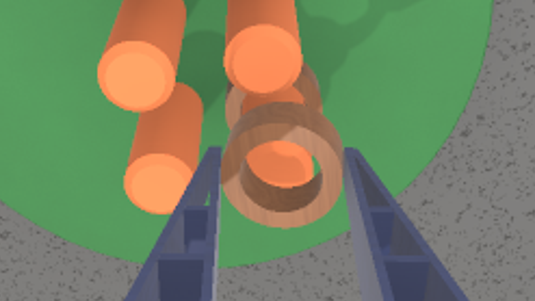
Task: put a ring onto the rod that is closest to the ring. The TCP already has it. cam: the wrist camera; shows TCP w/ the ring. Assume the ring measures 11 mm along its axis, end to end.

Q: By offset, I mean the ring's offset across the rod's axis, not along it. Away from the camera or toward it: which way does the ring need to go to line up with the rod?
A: away

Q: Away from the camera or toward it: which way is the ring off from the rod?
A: toward

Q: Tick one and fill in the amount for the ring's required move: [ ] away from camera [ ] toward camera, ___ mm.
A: Away from camera, 9.1 mm

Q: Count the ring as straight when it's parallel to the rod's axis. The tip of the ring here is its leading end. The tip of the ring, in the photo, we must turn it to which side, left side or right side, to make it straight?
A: left

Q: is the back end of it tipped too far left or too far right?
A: left

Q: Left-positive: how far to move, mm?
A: 2.0 mm

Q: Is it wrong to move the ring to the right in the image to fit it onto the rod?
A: Yes
